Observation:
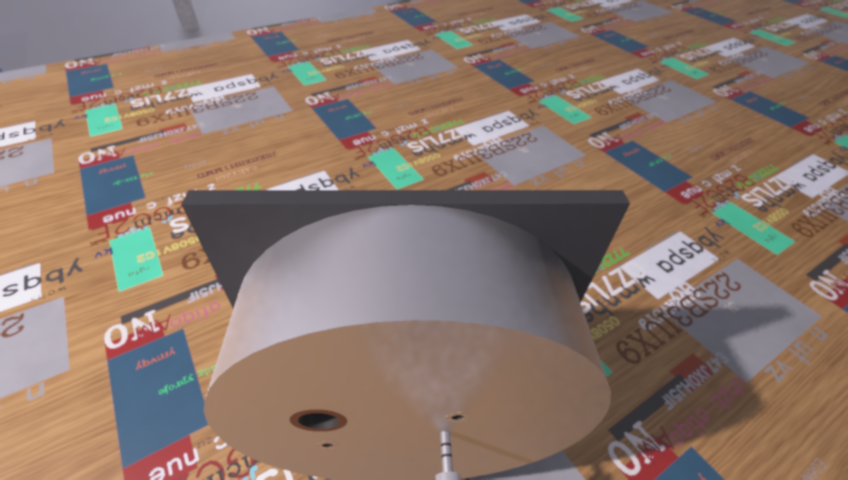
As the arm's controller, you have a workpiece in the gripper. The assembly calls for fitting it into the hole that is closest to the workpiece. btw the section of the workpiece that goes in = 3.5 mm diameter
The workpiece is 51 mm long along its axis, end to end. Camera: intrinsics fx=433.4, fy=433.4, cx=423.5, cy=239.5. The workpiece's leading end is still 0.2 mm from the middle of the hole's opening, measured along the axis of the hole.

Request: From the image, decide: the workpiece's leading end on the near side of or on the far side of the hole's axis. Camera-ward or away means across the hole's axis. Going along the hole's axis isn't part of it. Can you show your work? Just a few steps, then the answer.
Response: Tip at [445, 431], hole at [457, 417]
Gap along the axis ≈ 0.2 mm
Pushed straight in, it lands at [445, 431]
Its miss has a component of 12.9 px to the far side
Scale that way ≈ 1.12 px/mm
Offset = 12.9 / 1.12 = 11.5 mm
So: Far side
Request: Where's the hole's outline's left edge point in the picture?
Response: [451, 417]
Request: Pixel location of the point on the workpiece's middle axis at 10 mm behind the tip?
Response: [447, 462]
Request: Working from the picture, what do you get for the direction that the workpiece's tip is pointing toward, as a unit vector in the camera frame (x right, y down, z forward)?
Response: [-0.04, -0.72, 0.69]
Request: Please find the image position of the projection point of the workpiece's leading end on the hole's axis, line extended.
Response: [457, 417]
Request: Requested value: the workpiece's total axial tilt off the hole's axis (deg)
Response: 0 degrees
